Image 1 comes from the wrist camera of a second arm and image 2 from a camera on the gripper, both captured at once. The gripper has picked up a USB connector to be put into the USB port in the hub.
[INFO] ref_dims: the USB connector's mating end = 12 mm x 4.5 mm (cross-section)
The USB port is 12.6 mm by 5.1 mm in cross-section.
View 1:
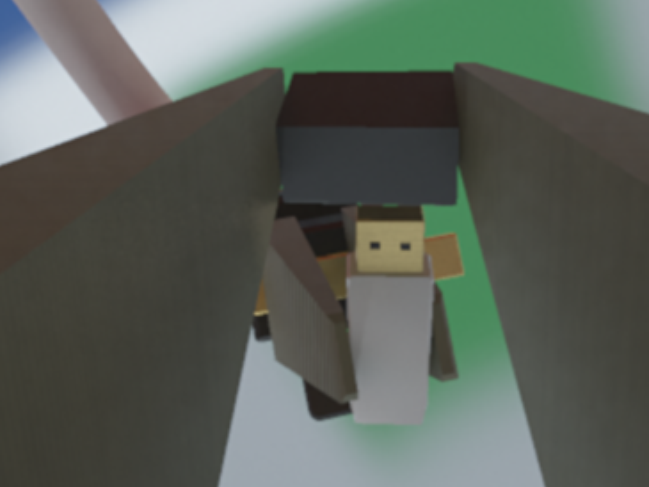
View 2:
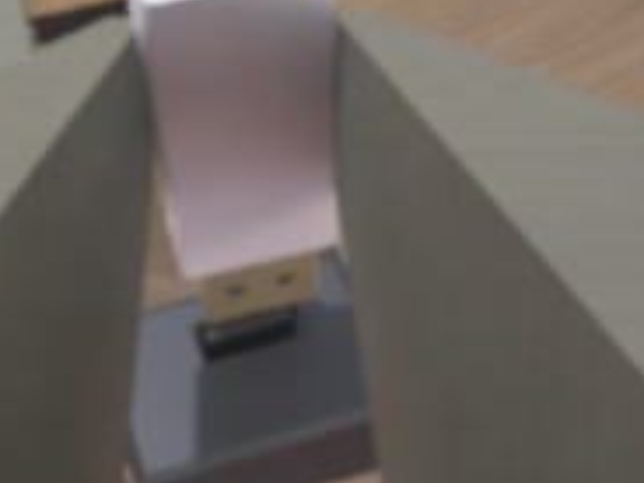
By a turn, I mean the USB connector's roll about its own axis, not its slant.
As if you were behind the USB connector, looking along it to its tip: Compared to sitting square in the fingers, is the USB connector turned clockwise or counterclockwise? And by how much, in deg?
counterclockwise, 13°

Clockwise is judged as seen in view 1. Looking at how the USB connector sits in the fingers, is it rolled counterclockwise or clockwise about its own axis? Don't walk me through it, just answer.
clockwise

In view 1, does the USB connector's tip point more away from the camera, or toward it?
toward
